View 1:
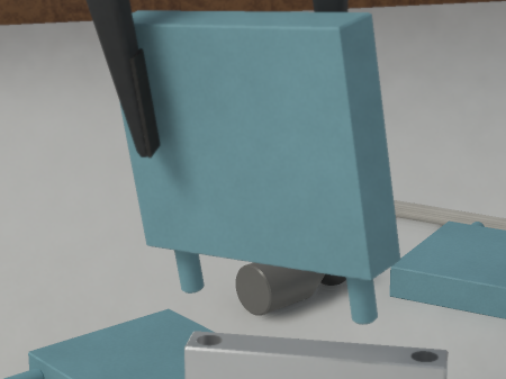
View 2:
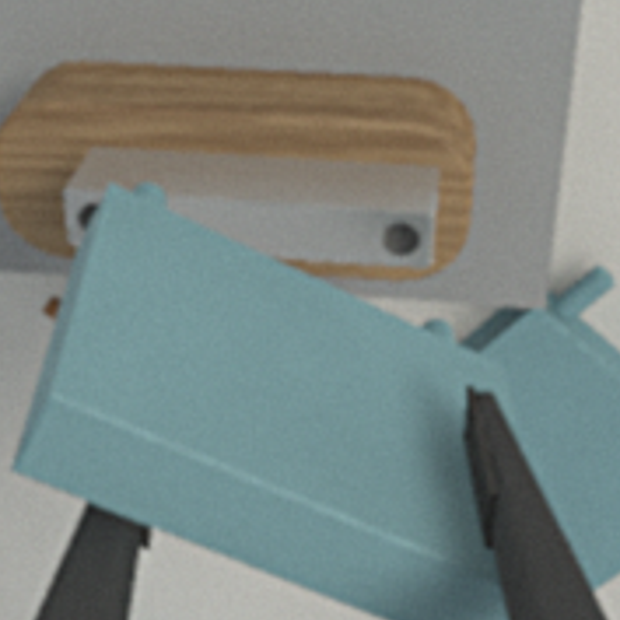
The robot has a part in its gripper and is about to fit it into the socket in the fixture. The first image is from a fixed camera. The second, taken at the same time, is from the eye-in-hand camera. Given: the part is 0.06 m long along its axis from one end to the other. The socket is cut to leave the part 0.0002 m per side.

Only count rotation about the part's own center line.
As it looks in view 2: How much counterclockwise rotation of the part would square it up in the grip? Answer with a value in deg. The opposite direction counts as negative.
28
